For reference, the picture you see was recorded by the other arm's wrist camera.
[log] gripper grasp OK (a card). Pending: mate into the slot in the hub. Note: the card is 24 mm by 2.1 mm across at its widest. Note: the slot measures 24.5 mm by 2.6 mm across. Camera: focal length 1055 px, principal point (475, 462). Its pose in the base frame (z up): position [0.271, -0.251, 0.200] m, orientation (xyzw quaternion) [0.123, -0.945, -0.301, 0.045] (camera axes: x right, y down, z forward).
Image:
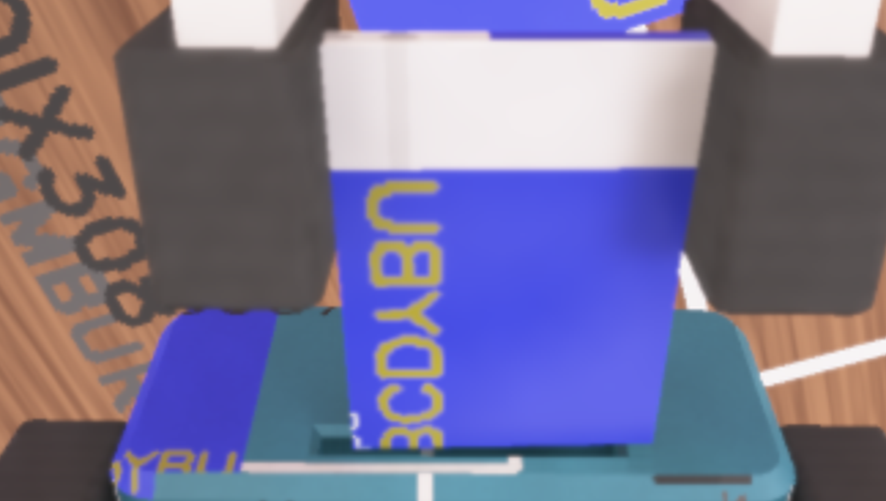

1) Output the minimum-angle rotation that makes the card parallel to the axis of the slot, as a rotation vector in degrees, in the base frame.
[0, 0, 0]
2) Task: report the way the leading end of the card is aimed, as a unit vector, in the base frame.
[-0.25, 0.96, -0.10]
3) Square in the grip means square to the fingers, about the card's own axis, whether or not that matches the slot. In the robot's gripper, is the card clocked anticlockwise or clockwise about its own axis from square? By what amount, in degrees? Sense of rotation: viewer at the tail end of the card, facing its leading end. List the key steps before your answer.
Across its leading end, its midline runs from (354, 441) to (649, 436)
Square in the fingers, that would run from (354, 438) to (650, 439)
So it's rolled about 2° anticlockwise
=> 2° anticlockwise
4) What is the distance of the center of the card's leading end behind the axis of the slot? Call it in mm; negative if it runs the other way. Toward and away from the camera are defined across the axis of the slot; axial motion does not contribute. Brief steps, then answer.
Leading end at (502, 439), slot at (468, 440)
Gap along the axis ≈ 0.9 mm
Pushed straight in, it lands at (502, 447)
Its miss has a component of 5.4 px toward the viewer
Scale that way ≈ 7.84 px/mm
Offset = 5.4 / 7.84 = 0.7 mm
=> -0.7
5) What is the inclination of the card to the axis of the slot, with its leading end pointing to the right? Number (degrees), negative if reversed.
0
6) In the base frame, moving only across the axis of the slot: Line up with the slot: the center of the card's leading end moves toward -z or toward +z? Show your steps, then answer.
Move to the right ≈ -2.8 mm, along [-0.97, -0.24, 0.04]
Move away from the viewer ≈ 0.7 mm, along [-0.01, -0.10, -0.99]
z: -2.8 × 0.04 + 0.7 × -0.99 = -0.8 mm
=> -z
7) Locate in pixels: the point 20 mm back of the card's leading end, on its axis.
(511, 215)
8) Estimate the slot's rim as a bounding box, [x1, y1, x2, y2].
[317, 429, 619, 452]
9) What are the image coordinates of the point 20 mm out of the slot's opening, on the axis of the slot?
(472, 219)
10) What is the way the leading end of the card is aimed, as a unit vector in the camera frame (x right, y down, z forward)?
[-0.01, 0.75, 0.66]
